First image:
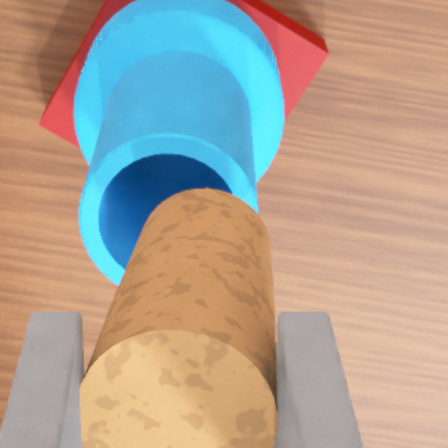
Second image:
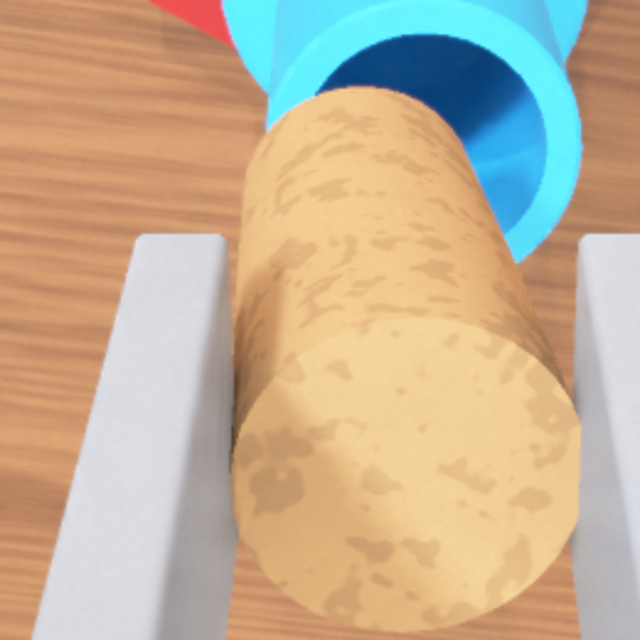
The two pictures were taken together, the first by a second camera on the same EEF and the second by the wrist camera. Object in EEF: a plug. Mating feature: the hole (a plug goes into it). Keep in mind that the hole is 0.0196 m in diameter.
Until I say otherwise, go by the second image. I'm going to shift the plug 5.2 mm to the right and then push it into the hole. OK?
Not yet. Tilt the plug's rear end 3° to the left, pivoting on its tip. Then make that move, and slide it straight in.
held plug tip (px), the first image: (205, 250)
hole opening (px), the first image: (168, 220)
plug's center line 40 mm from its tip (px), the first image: (178, 407)
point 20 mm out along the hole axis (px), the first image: (162, 282)
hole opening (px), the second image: (423, 151)
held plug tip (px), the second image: (358, 196)
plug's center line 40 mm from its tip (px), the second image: (406, 459)
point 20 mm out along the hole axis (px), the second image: (434, 254)
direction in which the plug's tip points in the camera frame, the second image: [-0.09, -0.40, 0.91]
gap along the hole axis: 9.6 mm
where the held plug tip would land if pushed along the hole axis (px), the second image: (357, 150)
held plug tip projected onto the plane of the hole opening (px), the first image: (205, 222)
